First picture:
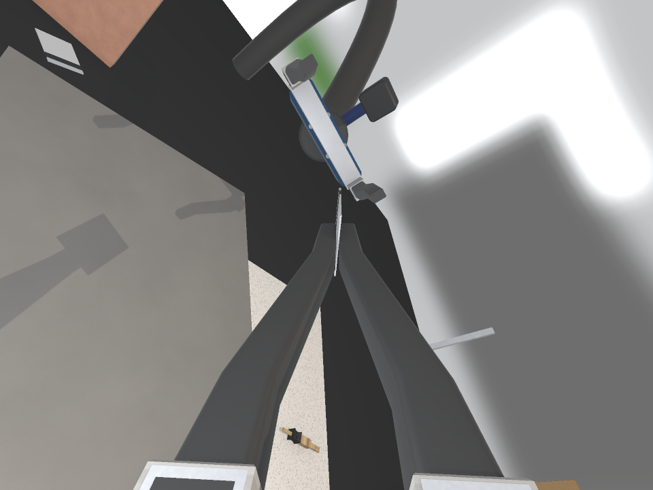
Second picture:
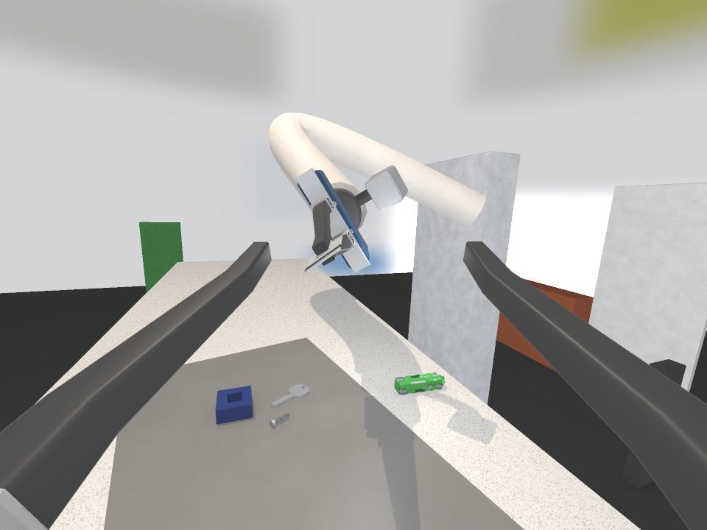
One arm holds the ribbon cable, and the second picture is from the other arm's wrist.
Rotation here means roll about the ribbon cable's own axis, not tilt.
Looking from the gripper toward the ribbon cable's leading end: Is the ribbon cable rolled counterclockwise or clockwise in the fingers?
Clockwise

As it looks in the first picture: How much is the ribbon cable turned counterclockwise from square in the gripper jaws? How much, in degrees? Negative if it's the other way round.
-4.9

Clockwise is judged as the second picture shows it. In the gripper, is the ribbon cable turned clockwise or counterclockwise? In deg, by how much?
Counterclockwise, 4.9°

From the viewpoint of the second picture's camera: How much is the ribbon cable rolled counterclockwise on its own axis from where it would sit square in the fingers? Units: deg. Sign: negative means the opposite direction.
4.9
